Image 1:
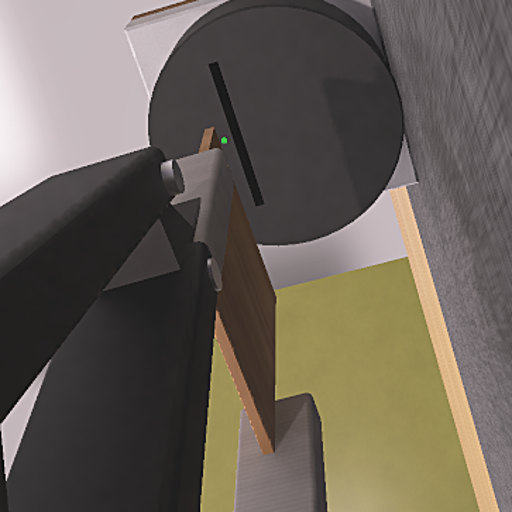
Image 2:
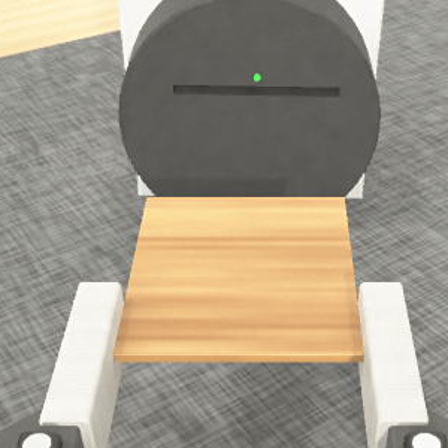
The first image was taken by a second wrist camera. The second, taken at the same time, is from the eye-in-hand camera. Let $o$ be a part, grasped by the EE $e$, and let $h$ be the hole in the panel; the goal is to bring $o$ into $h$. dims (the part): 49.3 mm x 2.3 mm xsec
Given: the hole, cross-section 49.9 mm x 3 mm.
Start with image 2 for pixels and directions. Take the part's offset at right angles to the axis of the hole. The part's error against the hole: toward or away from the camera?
Away
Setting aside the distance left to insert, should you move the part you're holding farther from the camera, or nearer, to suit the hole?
Nearer
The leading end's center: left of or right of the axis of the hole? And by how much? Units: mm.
left, 2.4 mm
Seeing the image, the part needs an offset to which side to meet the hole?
The right
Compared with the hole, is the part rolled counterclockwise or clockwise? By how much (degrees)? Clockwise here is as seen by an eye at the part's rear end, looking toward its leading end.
counterclockwise, 1°
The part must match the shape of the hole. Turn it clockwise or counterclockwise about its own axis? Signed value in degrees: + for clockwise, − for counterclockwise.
1
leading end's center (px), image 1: (241, 215)
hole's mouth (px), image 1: (237, 136)
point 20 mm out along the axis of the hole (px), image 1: (233, 159)
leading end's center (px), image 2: (245, 201)
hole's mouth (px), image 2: (256, 91)
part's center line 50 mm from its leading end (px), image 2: (239, 335)
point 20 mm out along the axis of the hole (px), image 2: (256, 122)
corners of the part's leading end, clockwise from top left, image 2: (146, 197), (344, 197), (343, 205), (147, 205)
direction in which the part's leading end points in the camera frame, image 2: [0.00, -0.66, 0.75]
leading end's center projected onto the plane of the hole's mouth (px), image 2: (248, 101)
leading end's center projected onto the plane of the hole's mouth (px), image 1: (250, 140)
